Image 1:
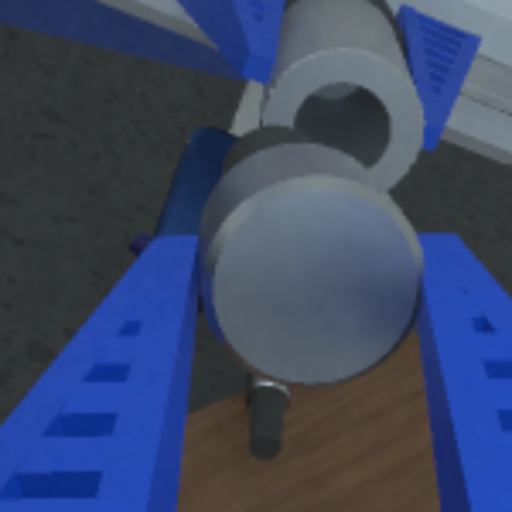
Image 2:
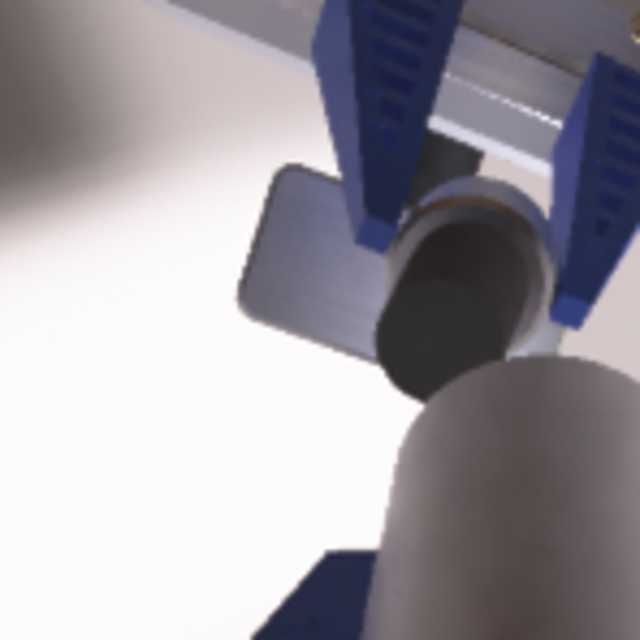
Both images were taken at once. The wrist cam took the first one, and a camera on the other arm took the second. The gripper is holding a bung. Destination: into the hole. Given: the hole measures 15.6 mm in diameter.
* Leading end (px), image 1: [273, 175]
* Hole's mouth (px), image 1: [342, 130]
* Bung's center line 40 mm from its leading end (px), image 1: [310, 274]
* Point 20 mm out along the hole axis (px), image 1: [348, 176]
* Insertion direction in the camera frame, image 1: [-0.01, -0.45, 0.90]
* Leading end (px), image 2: [439, 345]
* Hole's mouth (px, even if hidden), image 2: [544, 491]
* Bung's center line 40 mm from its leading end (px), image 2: [477, 263]
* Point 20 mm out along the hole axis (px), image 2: [544, 387]
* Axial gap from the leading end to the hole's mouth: 28 mm
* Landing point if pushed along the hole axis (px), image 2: [417, 481]
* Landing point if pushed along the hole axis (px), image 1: [275, 111]
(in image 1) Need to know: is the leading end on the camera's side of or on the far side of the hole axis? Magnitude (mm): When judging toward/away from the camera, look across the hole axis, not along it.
Camera's side, 4 mm
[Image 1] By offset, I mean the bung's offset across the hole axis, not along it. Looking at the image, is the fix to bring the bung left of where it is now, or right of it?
The fix is to bring it right.
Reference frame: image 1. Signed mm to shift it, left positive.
-10 mm
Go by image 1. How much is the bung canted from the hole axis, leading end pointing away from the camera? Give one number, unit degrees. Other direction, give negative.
7
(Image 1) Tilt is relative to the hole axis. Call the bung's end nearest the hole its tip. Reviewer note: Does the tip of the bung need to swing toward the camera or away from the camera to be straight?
The tip needs to swing 7° toward the camera.
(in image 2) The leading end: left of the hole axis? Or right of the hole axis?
Left
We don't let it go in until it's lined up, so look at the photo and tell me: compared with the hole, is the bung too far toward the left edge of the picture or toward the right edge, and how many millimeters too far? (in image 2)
Toward the left edge, 11 mm
